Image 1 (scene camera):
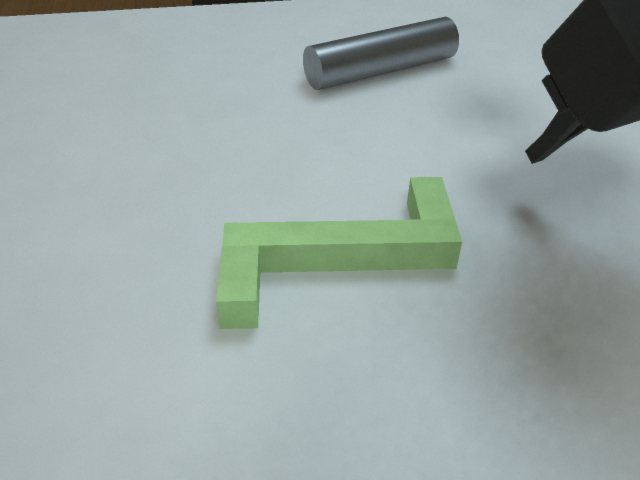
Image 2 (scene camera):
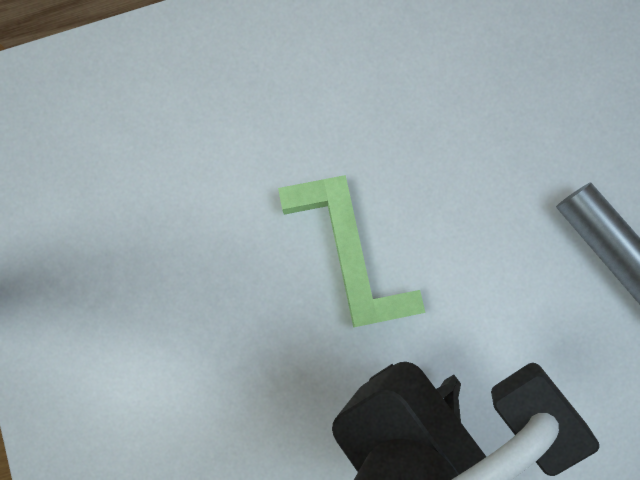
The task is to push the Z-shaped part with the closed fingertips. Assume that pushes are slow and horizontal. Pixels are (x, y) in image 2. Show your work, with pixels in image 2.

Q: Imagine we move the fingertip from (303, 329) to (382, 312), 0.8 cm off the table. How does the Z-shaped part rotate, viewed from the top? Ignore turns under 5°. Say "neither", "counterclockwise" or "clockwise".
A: Center of mass: (349, 250)
Looking along the push, its line passes 6.4 cm right of the center of mass.
Pushing on the right turns it counterclockwise.
Answer: counterclockwise
